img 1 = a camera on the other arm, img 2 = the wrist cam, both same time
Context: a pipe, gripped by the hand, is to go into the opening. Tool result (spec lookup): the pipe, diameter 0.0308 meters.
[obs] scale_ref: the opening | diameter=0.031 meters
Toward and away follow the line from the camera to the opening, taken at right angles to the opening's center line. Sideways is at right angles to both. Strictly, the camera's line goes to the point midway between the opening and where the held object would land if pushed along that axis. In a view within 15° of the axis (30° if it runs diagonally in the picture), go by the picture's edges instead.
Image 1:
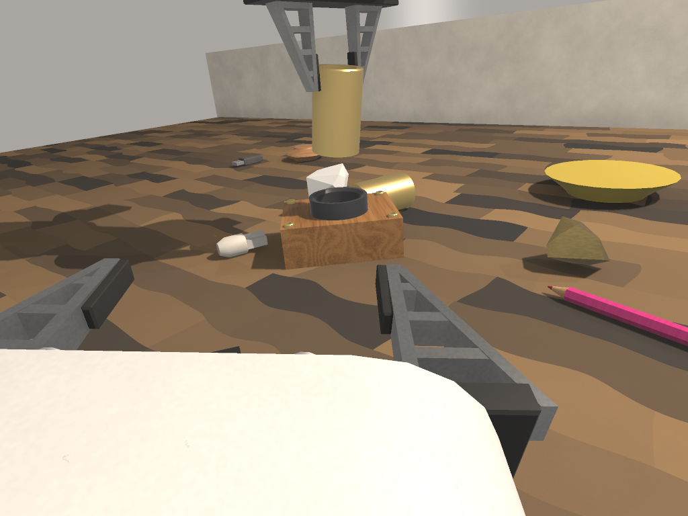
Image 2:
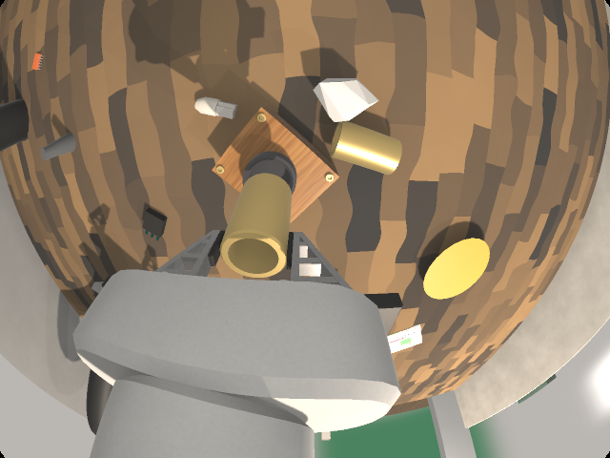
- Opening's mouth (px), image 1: [338, 194]
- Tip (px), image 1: [335, 150]
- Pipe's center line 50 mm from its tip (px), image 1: [337, 67]
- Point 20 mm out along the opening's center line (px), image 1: [335, 165]
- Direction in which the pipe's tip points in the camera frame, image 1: [-0.04, 0.87, 0.49]
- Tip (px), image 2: [266, 195]
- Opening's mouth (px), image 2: [268, 181]
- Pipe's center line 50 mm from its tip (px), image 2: [253, 256]
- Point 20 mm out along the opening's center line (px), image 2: [264, 192]
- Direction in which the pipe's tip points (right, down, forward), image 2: [-0.01, -0.64, 0.77]
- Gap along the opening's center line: 29.0 mm
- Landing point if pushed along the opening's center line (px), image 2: [272, 179]
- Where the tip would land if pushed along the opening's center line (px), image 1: [339, 193]
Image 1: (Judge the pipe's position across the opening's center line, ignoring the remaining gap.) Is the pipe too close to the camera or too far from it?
Too far
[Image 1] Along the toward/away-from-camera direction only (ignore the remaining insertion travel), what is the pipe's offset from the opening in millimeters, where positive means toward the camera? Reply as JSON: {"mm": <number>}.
{"mm": -2.9}
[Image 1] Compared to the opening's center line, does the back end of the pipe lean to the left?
No
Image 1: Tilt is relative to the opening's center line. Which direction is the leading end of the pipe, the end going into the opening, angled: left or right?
left
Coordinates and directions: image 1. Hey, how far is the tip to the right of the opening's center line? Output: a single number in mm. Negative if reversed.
0.8
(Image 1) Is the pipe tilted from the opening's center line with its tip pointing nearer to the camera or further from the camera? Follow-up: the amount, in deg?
Further, 5°
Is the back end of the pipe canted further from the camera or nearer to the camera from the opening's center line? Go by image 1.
Nearer
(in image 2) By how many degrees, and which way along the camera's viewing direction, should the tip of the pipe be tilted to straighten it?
7° away from the camera
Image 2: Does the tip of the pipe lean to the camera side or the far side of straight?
It leans to the camera side, by 7°.
